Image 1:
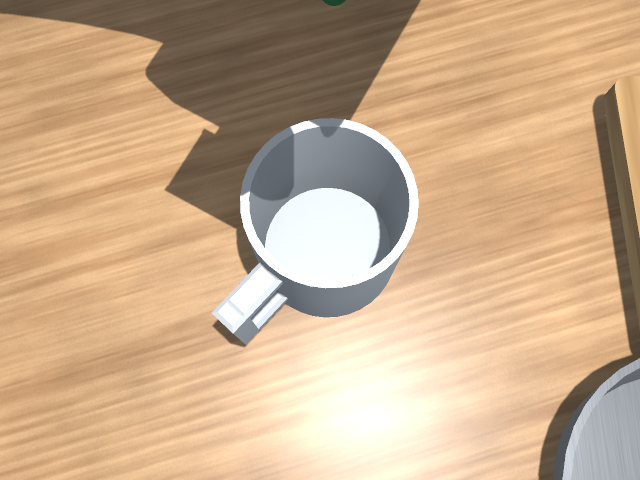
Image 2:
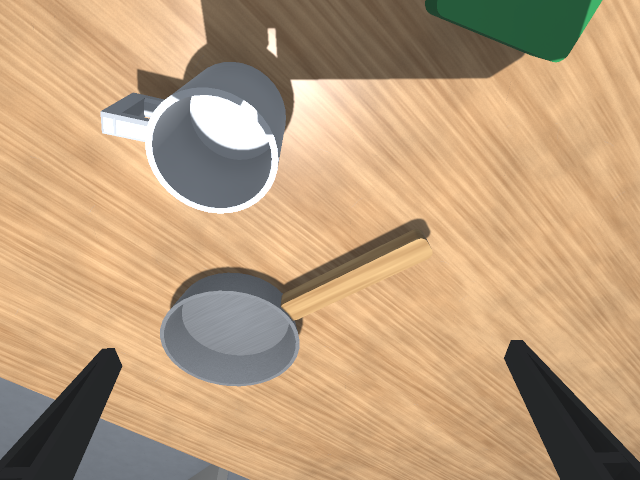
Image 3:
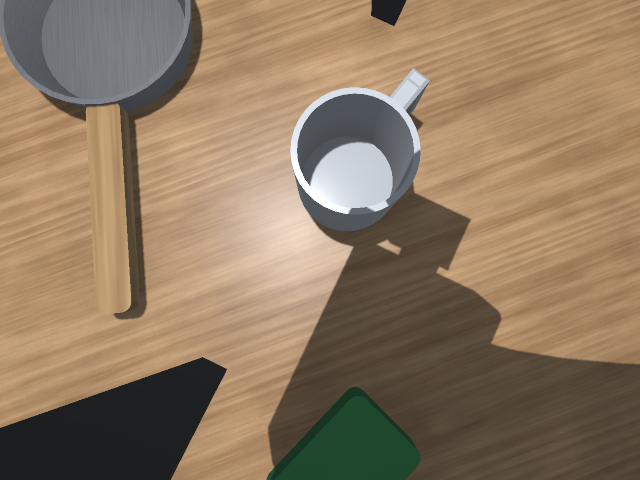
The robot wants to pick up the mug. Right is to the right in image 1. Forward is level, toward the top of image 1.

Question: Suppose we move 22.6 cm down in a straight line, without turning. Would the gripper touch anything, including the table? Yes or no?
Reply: Yes
